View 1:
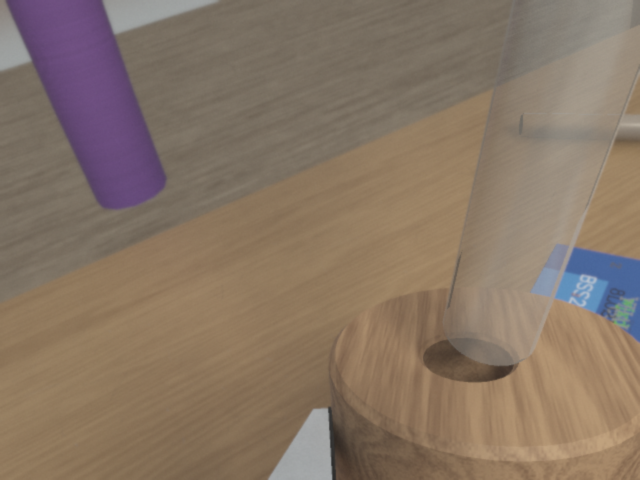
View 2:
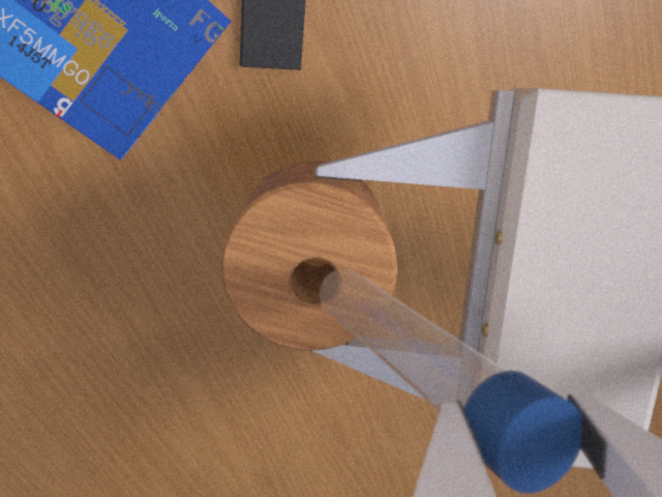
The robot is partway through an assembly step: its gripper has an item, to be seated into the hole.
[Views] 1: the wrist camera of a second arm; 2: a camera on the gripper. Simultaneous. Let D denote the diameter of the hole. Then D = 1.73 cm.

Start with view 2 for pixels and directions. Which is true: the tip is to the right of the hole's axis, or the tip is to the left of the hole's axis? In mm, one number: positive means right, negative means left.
9.1
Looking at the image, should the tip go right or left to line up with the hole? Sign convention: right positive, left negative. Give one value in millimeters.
-9.1
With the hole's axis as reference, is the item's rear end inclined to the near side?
yes
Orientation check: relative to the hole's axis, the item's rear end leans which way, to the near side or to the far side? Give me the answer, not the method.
near side
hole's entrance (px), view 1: (467, 355)
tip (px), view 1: (487, 333)
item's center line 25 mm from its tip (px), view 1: (521, 218)
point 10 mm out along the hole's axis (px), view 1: (468, 308)
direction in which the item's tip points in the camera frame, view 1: [-0.02, 0.78, 0.63]
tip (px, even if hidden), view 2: (340, 290)
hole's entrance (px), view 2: (314, 282)
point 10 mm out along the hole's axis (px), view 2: (313, 292)
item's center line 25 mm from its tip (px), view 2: (371, 314)
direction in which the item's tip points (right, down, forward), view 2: [-0.35, -0.22, 0.91]
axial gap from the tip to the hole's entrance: 9.6 mm
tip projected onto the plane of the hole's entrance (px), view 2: (340, 281)
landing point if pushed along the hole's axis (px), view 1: (486, 380)
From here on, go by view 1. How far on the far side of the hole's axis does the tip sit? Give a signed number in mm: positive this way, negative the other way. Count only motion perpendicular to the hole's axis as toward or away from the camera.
-8.4
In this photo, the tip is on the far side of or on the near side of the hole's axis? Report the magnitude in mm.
8.4 mm to the near side
